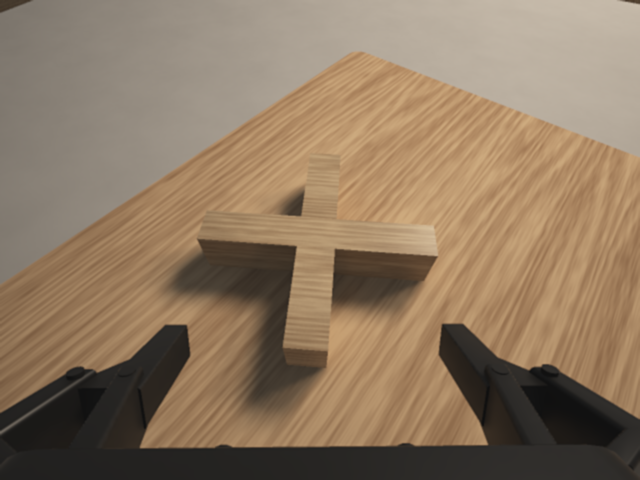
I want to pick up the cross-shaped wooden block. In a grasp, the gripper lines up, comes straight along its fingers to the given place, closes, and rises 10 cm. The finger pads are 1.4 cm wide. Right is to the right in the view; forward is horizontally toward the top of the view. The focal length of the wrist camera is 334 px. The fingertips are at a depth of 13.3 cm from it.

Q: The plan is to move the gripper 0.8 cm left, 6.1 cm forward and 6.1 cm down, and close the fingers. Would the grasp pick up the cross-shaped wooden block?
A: Yes

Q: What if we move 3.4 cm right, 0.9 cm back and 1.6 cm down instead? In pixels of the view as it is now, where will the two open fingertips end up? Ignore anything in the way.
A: (276, 374) and (510, 373)

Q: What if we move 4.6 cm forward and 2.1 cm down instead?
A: (220, 267) and (410, 267)
